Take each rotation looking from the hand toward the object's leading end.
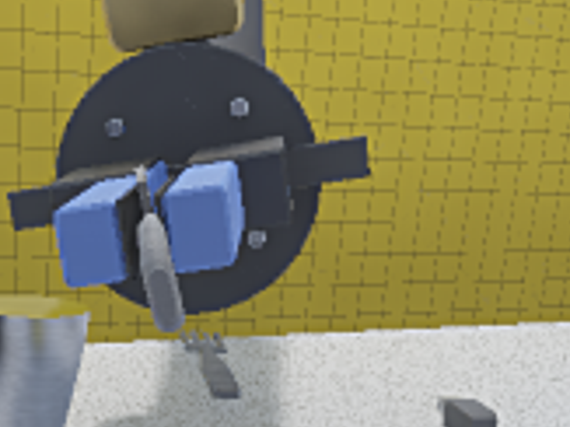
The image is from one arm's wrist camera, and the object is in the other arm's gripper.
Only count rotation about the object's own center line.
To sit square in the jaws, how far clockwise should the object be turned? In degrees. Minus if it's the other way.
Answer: -4.5
